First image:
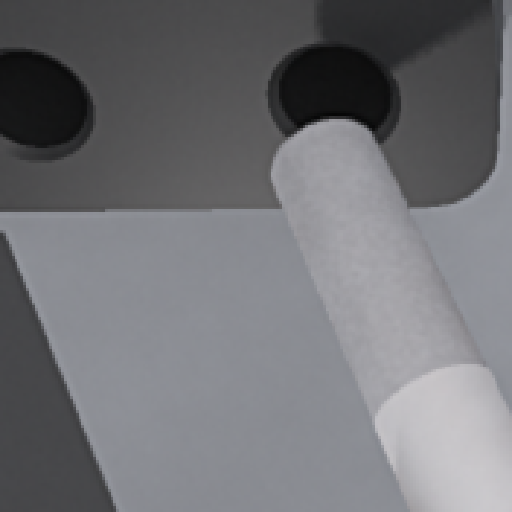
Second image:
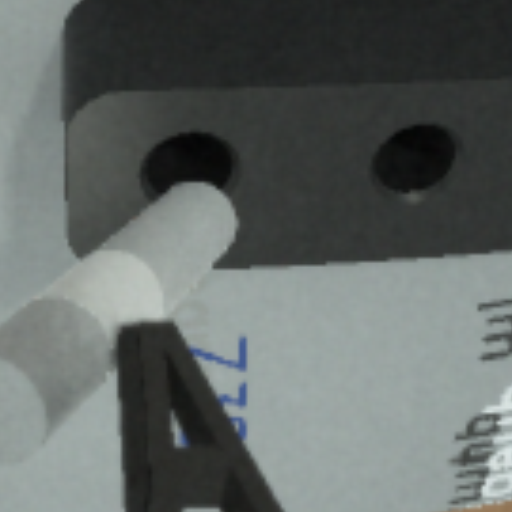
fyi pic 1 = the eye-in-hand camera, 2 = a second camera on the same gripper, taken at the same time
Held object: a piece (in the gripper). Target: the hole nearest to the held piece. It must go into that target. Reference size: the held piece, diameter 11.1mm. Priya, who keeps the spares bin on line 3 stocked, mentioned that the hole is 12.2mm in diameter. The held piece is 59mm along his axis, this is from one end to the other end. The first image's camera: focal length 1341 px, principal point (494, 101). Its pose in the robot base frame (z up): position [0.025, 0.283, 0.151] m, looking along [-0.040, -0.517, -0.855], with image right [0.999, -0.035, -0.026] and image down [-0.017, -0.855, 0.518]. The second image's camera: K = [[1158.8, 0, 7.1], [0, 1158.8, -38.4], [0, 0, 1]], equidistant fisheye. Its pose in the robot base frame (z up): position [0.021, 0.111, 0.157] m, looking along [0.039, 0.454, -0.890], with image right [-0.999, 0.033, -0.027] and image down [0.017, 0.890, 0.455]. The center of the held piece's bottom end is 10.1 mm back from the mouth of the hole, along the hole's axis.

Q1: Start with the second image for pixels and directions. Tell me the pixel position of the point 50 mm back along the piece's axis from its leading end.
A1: (35, 370)
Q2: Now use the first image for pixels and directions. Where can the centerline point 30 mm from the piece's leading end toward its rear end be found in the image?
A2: (435, 405)
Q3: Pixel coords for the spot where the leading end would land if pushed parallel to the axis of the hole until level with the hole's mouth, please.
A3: (333, 101)
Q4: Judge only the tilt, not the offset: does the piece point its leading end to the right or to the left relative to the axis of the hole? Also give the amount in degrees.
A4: left, 30 degrees
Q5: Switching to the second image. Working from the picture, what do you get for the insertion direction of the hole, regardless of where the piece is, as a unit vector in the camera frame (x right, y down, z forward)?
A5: [0.03, -0.45, 0.89]
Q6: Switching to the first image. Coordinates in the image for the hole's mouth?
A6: (334, 101)
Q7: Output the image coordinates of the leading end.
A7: (320, 153)
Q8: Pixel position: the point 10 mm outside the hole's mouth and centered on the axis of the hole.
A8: (321, 152)
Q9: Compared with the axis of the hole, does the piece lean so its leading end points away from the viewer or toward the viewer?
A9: toward
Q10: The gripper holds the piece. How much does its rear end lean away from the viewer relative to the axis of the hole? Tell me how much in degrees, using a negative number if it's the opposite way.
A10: 13
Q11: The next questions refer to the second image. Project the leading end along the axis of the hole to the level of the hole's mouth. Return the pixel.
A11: (190, 173)
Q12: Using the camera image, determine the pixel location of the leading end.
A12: (198, 219)
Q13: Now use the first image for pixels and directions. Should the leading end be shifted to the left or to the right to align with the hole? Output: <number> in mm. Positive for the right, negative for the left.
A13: 0
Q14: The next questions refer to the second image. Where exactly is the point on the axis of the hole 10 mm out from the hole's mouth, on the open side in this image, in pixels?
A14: (198, 218)
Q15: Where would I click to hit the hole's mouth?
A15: (190, 173)
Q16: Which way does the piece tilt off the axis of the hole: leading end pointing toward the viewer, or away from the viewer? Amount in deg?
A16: away, 26 degrees
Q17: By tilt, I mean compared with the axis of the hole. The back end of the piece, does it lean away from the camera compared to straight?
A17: No
